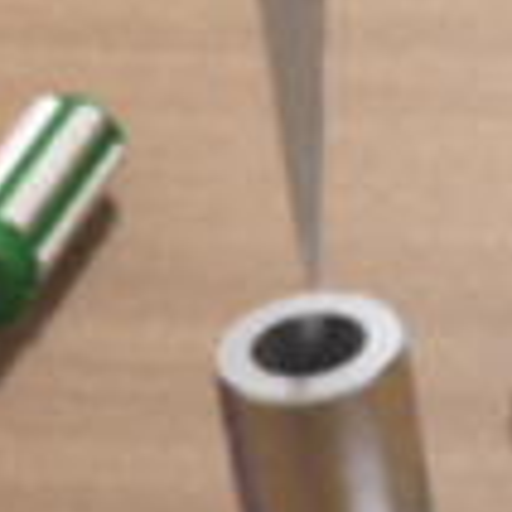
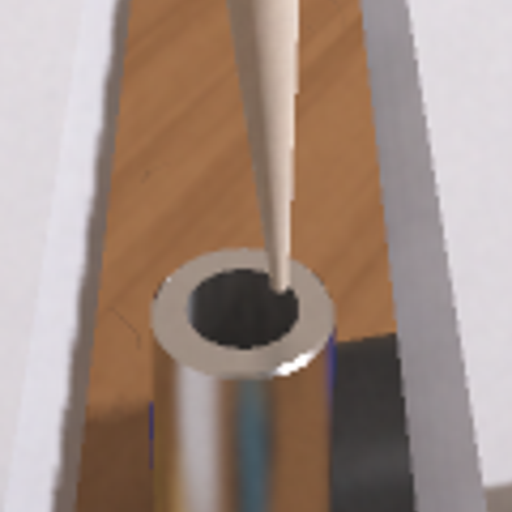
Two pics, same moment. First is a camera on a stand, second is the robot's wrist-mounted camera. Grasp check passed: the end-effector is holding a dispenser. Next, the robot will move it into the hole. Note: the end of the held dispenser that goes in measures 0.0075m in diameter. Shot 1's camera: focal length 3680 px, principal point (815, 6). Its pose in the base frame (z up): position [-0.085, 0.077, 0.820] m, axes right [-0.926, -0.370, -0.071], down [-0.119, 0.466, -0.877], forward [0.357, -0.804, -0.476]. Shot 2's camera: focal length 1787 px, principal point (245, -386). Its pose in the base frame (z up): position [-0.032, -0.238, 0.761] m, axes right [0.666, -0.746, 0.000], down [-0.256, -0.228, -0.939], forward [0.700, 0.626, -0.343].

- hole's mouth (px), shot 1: (308, 344)
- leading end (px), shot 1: (311, 284)
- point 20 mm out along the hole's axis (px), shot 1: (276, 146)
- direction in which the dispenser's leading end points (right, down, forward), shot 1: [-0.01, 0.87, 0.50]
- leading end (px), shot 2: (279, 286)
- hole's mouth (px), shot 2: (242, 307)
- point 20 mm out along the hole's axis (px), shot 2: (242, 123)
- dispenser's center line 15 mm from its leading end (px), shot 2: (271, 154)
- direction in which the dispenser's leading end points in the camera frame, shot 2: [0.05, 0.91, 0.40]
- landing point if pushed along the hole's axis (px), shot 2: (279, 320)
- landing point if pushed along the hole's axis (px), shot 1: (317, 320)
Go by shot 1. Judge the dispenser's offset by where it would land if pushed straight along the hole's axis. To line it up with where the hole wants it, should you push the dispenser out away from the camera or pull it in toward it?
Pull in
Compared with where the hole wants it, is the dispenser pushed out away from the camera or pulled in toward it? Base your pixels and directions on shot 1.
Pushed out
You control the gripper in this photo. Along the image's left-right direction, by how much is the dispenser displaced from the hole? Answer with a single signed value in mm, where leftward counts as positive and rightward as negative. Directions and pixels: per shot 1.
-1 mm
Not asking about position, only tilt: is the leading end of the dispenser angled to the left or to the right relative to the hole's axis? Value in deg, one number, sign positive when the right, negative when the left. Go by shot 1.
-4.2
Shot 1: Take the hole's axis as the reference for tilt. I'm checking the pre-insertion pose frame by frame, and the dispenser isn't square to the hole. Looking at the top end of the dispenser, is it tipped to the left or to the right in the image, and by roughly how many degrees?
To the right, about 4.2°
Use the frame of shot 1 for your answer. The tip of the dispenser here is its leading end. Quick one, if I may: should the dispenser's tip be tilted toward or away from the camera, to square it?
Toward
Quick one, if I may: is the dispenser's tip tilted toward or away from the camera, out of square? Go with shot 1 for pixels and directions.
Away
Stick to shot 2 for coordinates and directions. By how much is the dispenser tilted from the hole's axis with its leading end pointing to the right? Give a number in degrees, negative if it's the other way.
3.0
